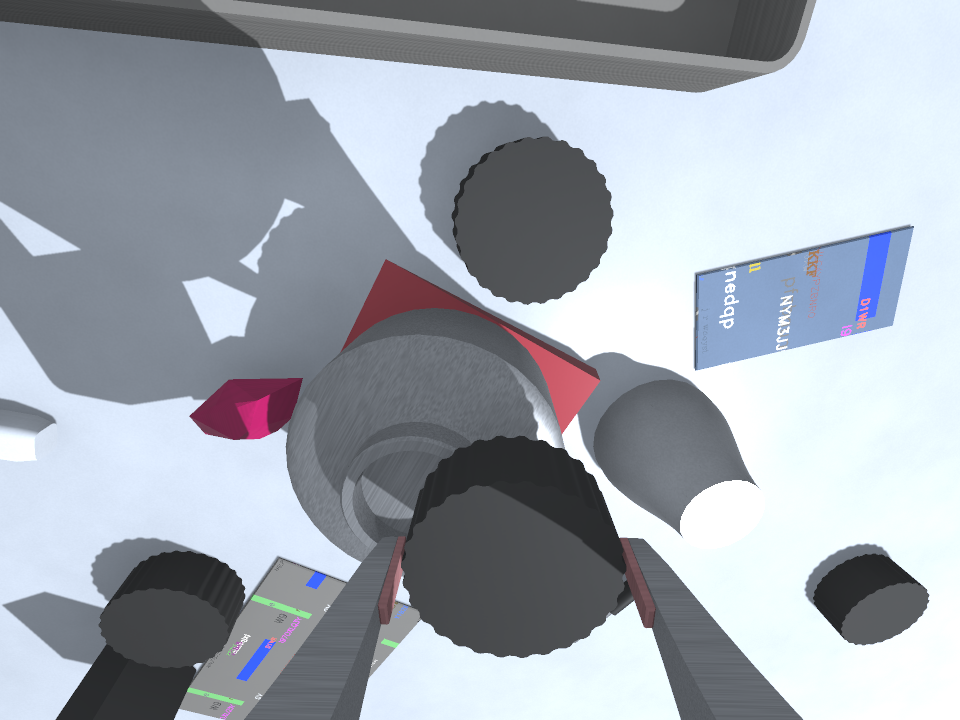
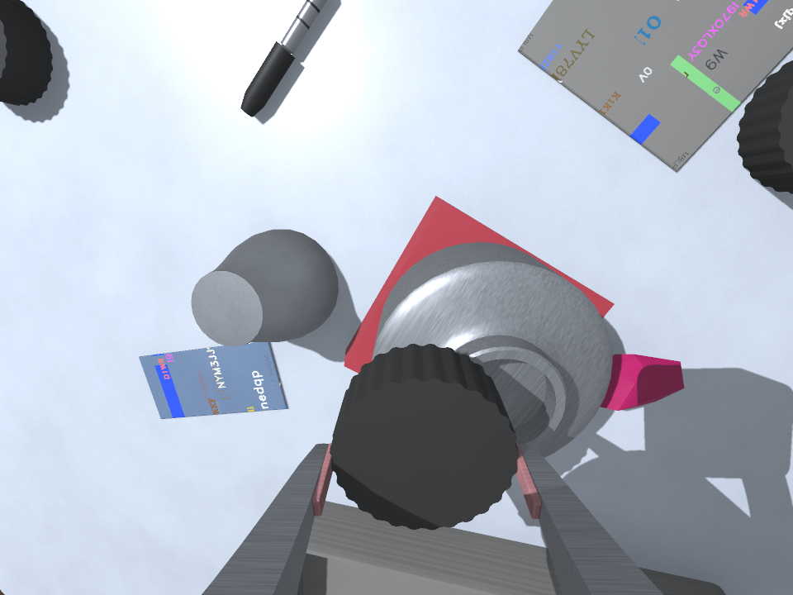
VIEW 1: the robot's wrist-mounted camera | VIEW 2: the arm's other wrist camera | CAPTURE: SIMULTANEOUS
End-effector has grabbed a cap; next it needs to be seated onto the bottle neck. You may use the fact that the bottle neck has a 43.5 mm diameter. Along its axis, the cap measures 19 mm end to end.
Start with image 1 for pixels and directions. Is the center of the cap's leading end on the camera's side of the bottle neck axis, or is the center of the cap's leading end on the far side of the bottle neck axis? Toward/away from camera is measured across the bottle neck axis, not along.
camera's side

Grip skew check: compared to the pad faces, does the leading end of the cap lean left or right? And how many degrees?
0 degrees

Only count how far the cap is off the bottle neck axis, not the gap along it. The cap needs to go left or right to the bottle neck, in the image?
Left

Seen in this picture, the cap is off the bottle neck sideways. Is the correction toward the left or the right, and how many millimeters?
Toward the left, 26.3 mm

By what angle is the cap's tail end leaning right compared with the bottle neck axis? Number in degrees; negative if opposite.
0

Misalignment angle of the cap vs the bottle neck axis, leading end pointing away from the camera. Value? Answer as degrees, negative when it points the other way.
0

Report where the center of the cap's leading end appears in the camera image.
(509, 519)

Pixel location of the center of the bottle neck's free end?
(415, 506)

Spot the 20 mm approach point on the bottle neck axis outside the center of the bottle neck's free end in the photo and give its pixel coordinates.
(400, 559)

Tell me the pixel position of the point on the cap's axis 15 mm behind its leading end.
(511, 561)

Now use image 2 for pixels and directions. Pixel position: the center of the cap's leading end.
(421, 415)

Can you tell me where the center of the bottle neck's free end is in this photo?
(501, 406)

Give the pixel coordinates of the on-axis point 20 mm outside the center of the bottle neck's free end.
(518, 450)

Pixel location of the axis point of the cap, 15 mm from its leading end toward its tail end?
(422, 448)

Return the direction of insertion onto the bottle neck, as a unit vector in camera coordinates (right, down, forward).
[0.03, -0.32, 0.95]

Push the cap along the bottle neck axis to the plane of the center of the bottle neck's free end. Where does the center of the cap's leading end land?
(420, 405)

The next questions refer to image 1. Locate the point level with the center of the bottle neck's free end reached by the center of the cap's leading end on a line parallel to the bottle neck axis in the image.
(509, 507)
